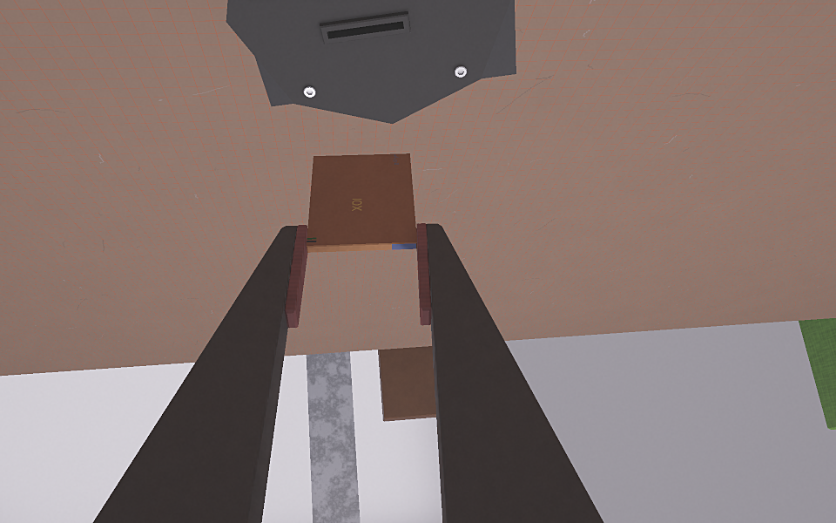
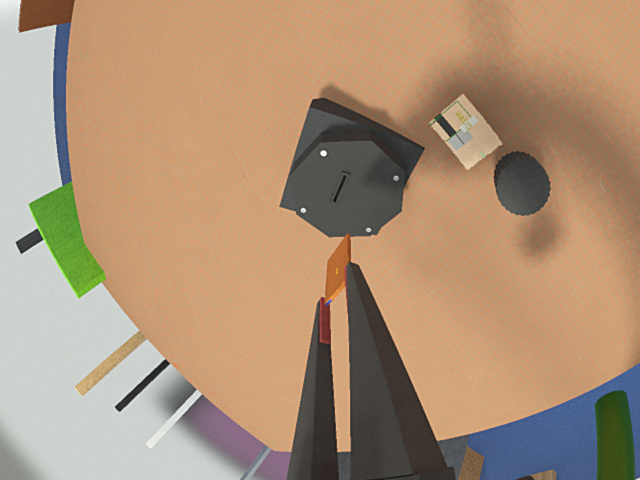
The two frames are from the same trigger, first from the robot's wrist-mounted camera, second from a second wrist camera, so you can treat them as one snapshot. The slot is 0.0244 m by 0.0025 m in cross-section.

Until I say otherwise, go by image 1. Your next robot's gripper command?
Roll the grasped card 8 degrees counterclockwise, as seen from its back end. Then push it straight in.
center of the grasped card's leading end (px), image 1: [362, 157]
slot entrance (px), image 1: [365, 30]
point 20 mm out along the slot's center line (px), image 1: [364, 63]
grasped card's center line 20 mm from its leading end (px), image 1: [362, 211]
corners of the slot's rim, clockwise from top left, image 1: [326, 31], [403, 21], [404, 28], [328, 39]
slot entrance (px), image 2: [339, 189]
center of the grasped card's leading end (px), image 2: [338, 248]
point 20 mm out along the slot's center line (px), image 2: [339, 203]
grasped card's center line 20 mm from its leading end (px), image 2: [337, 274]
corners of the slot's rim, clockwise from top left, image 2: [343, 174], [347, 176], [335, 202], [332, 201]
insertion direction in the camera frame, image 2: [0.06, -0.65, 0.76]
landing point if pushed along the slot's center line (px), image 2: [339, 189]
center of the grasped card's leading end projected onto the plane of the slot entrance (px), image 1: [365, 30]
